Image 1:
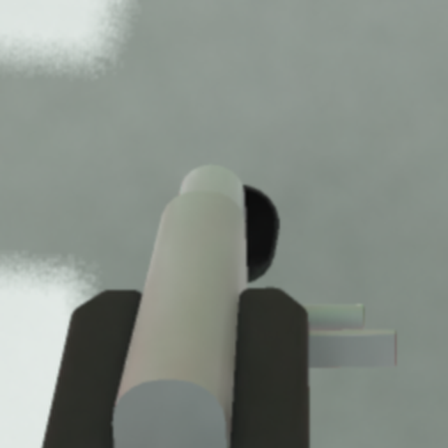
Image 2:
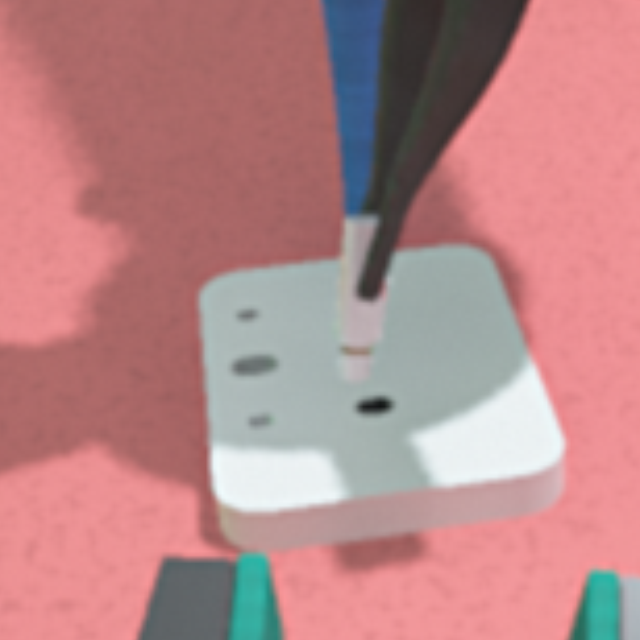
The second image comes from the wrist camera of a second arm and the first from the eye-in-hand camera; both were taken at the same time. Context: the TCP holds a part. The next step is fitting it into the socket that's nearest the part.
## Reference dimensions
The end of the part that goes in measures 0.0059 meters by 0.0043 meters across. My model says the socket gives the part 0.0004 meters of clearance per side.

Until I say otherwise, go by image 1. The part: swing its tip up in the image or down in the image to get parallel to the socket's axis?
Down
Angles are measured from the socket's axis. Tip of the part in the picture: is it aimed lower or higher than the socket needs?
higher
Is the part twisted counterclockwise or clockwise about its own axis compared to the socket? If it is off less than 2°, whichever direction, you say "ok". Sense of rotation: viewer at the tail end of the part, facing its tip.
Counterclockwise
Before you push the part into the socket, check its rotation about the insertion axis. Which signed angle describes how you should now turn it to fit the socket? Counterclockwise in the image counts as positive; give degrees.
-10°
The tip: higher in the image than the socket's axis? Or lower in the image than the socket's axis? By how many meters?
Higher, 0.004 m
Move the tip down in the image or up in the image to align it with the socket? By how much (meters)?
Down, 0.004 m
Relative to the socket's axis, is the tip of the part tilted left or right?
Left
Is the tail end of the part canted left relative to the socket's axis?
No
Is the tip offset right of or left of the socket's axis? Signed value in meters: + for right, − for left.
0.000
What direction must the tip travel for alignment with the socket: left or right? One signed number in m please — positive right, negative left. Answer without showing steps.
0.000
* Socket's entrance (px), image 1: (238,234)
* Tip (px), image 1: (213,204)
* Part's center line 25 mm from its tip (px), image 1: (181,401)
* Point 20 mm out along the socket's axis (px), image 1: (172,298)
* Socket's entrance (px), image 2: (374,406)
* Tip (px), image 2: (353,376)
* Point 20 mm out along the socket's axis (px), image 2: (366,317)
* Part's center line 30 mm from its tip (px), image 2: (369,223)
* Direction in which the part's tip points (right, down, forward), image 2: [-0.12, 0.89, 0.43]
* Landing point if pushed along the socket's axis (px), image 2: (357,410)
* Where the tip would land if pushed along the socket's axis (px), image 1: (236,186)
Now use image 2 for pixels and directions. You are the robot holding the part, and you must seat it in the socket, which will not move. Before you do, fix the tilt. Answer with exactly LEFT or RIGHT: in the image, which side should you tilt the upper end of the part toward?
LEFT
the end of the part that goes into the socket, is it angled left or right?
left
